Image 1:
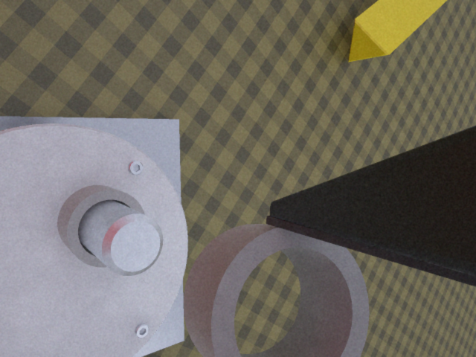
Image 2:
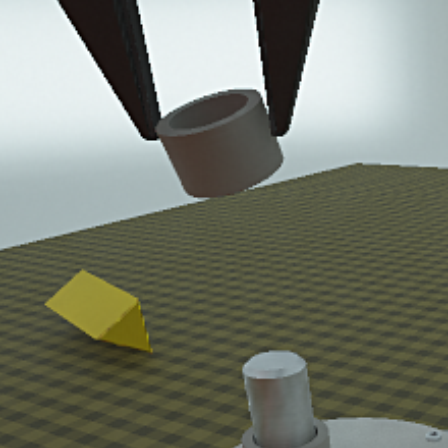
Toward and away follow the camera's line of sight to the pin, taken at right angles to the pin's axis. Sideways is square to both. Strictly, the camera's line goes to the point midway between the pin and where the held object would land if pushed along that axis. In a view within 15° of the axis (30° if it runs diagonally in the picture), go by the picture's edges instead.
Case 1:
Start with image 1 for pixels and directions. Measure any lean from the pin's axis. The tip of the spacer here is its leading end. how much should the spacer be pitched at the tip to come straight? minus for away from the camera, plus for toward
+18.1°
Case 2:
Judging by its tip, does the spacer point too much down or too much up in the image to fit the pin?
down
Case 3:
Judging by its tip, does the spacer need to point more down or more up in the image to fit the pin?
up
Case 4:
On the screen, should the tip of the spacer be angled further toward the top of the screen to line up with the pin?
Yes
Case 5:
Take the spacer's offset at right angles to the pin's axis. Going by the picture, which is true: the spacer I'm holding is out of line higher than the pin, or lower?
higher
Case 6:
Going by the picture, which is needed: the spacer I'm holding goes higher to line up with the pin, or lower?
lower
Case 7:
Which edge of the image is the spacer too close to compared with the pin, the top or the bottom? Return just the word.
top
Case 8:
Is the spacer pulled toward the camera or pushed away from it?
pushed
